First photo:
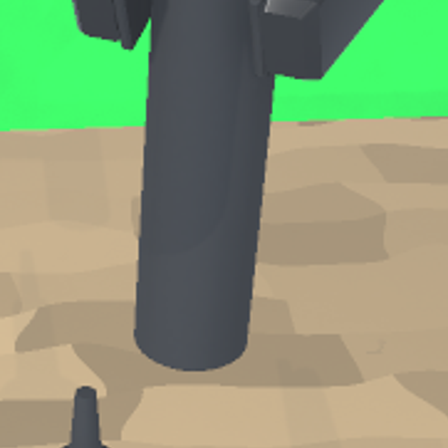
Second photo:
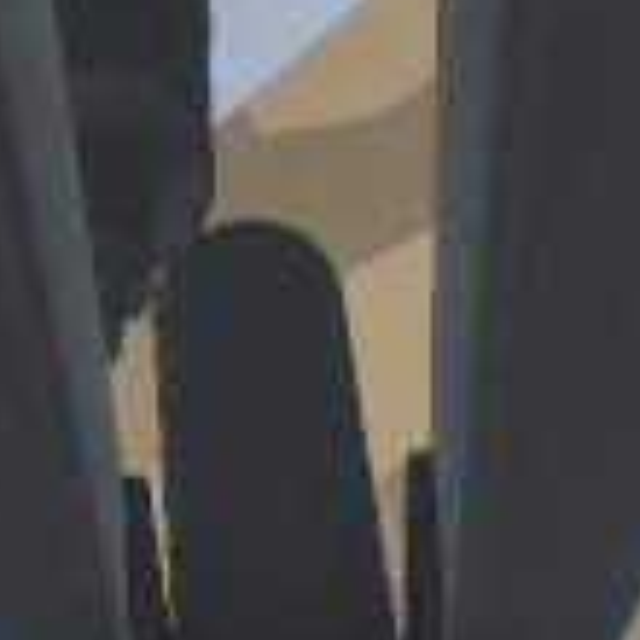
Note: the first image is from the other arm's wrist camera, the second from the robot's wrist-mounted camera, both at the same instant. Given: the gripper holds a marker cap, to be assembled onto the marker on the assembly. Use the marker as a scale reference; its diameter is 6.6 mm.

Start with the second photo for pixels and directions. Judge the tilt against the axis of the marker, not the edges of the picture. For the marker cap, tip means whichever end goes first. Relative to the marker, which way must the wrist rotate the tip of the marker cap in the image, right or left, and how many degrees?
Right, 2 degrees
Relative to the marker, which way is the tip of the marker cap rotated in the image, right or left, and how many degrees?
Left, 2 degrees
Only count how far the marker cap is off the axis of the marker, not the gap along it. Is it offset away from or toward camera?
Toward
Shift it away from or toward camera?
Away
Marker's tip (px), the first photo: [85, 392]
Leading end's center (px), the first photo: [190, 340]
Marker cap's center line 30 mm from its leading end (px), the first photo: [215, 29]
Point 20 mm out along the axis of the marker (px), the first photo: [86, 200]
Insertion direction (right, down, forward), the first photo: [-0.02, 0.79, 0.61]
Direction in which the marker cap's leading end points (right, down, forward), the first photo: [-0.05, 0.78, 0.63]
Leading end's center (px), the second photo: [248, 311]
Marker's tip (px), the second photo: [103, 350]
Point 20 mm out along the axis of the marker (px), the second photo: [101, 554]
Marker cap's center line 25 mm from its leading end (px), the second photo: [278, 586]
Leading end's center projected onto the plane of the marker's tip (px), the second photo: [245, 259]
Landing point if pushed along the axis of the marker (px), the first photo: [187, 389]
